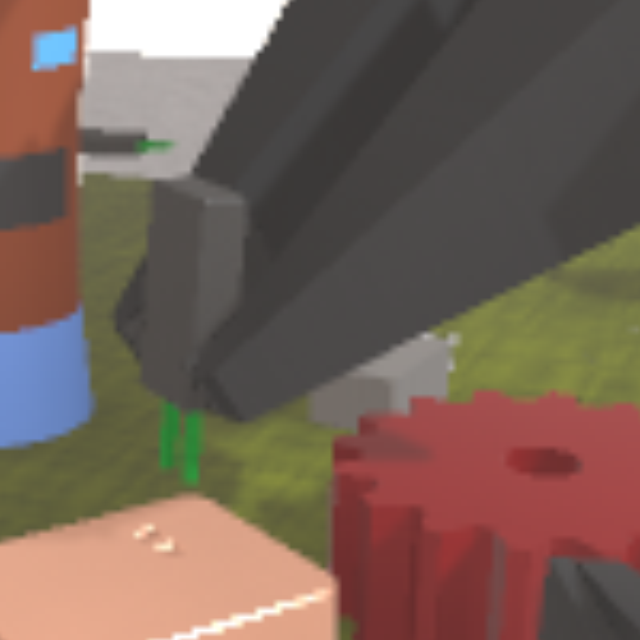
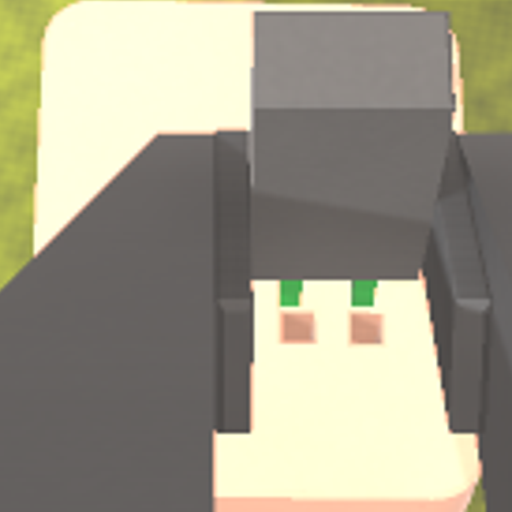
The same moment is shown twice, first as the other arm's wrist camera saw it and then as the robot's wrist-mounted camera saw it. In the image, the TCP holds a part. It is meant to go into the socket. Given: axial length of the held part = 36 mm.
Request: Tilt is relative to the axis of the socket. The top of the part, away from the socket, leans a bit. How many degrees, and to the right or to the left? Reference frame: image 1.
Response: 3.8° to the right
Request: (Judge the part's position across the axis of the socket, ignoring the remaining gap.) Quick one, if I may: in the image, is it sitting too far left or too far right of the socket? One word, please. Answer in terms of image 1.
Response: right
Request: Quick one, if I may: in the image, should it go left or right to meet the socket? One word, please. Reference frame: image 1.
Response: left
